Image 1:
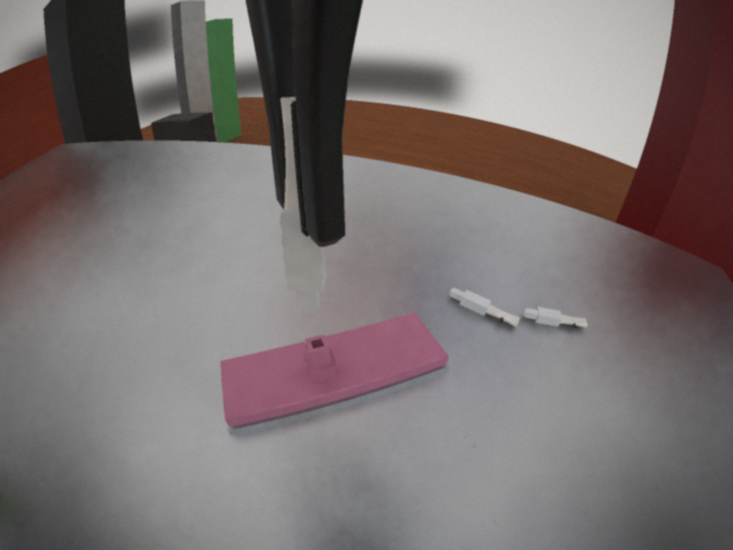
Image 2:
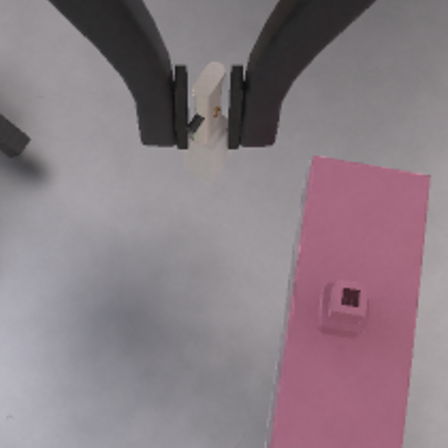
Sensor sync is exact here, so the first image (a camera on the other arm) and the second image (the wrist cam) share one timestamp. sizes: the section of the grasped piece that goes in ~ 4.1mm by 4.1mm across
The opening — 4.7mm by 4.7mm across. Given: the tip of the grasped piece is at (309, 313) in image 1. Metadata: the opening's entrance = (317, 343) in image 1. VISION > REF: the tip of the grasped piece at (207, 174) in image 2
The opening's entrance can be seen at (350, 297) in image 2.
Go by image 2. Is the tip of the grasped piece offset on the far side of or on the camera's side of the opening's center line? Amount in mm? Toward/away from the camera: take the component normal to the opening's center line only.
far side, 2.9 mm
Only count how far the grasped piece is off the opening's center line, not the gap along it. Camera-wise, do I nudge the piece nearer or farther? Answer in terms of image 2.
nearer
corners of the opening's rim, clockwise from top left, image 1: (310, 341), (321, 338), (324, 345), (313, 348)
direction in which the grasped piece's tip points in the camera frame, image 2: [-0.11, 0.23, 0.97]
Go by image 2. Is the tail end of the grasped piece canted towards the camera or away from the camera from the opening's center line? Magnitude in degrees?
towards, 3°
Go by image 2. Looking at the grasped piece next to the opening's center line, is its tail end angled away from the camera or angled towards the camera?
towards
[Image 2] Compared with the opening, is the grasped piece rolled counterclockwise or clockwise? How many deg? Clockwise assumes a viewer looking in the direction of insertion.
Hard to tell from this view: somewhere between 32° clockwise and 0°. A closer look or another angle would help.
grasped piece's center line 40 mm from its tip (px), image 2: (208, 93)
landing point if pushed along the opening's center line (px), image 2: (207, 249)
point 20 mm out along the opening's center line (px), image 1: (311, 306)
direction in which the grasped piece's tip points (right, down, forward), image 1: [-0.04, 0.85, 0.53]
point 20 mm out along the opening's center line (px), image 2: (363, 275)
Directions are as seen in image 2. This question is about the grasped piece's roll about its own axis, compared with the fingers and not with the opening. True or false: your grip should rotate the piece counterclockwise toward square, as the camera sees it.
True
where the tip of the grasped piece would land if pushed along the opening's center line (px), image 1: (328, 425)
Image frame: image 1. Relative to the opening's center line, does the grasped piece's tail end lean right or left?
right
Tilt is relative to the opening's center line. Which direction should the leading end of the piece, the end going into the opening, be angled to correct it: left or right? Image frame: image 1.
right
